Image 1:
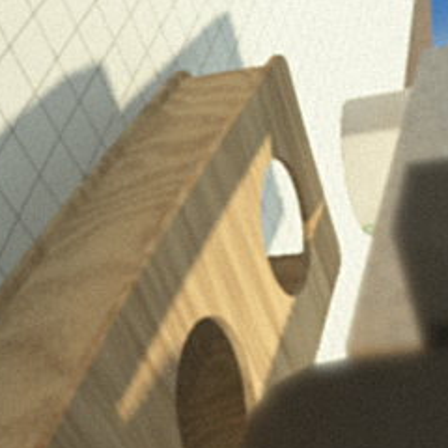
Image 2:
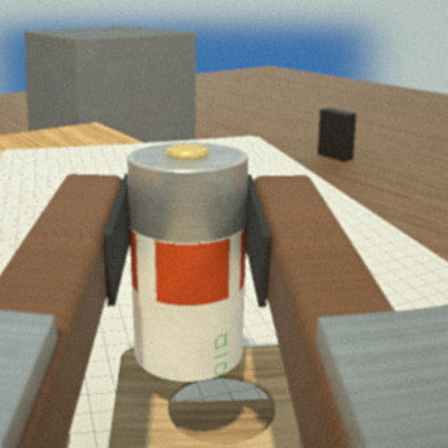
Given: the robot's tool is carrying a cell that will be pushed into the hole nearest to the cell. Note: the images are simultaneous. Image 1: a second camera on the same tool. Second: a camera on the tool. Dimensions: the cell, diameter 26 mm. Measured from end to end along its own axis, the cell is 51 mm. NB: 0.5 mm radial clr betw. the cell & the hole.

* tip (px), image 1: (357, 168)

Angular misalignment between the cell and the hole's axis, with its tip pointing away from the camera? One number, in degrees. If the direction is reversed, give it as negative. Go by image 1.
-3

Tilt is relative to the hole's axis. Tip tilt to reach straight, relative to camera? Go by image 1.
3° away from the camera.

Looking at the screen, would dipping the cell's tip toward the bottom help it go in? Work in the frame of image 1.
No

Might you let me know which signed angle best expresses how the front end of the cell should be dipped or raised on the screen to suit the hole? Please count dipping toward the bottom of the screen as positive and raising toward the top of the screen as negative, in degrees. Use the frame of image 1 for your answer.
-2°
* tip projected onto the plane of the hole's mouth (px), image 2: (187, 396)
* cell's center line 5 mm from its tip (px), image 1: (383, 163)
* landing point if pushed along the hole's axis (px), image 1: (280, 177)
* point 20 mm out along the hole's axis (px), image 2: (225, 346)

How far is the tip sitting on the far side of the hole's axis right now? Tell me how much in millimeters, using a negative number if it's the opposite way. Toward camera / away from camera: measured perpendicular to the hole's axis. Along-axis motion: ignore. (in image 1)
-0.4

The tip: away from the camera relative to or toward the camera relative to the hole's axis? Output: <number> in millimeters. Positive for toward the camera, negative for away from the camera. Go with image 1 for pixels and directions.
0.4
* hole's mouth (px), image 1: (287, 226)
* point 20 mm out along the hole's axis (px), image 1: (387, 216)
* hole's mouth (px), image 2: (221, 407)
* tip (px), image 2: (188, 351)

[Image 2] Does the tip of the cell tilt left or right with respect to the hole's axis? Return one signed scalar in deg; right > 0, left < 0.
1
